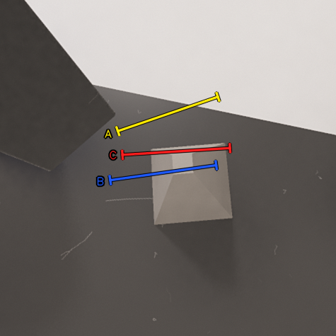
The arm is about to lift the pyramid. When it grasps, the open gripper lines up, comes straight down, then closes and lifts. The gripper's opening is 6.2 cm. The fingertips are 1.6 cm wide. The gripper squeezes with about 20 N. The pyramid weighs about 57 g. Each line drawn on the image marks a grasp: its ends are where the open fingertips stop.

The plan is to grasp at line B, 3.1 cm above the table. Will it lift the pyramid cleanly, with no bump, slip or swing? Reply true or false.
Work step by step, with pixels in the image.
Open fingertips: [110, 180] and [216, 165]
Way in: clear.
The fingers overlap it by 2.7 cm from their tips.
Width at the pads: 2.9 cm
Once gripped, the pads press on it about 20° from head-on.
Weight: about 57 g
Center of mass: [188, 178], 0.3 cm horizontally from the middle of where it's gripped
The pads can hold that.
Answer: true
